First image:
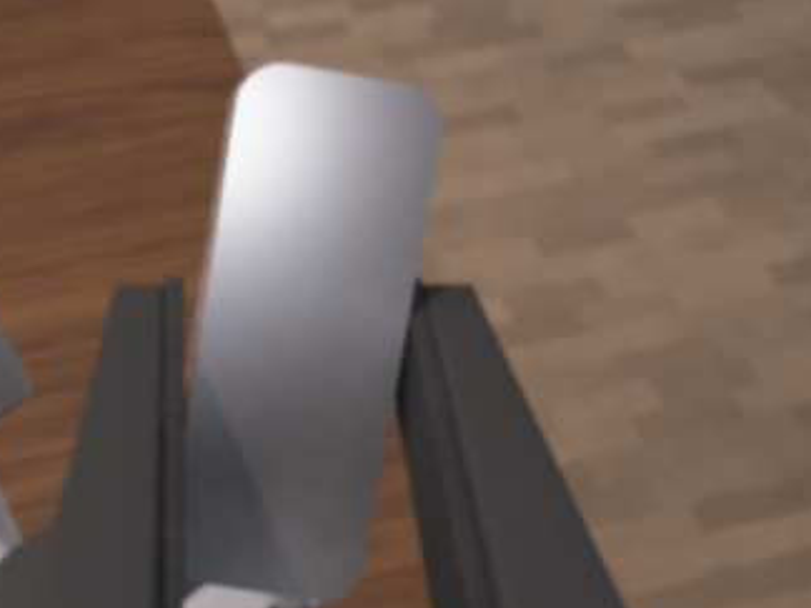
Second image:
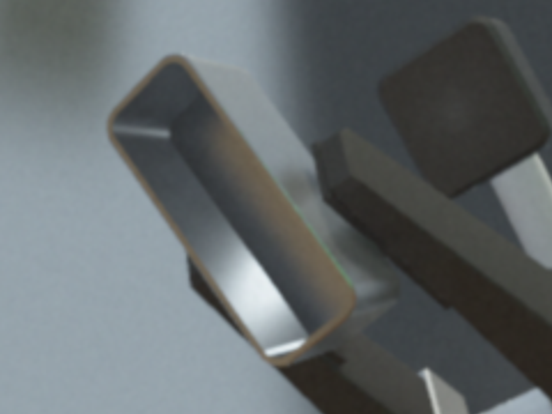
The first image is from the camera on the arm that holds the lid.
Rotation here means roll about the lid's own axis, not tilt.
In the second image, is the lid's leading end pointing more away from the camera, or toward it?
toward
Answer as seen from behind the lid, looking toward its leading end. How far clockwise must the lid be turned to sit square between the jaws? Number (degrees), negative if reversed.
-9
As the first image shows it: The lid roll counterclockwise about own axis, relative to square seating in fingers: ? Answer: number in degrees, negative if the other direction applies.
-9
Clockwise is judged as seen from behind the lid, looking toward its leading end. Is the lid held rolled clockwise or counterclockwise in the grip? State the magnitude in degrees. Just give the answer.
9° clockwise
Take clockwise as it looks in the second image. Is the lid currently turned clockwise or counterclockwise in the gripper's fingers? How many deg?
9° counterclockwise
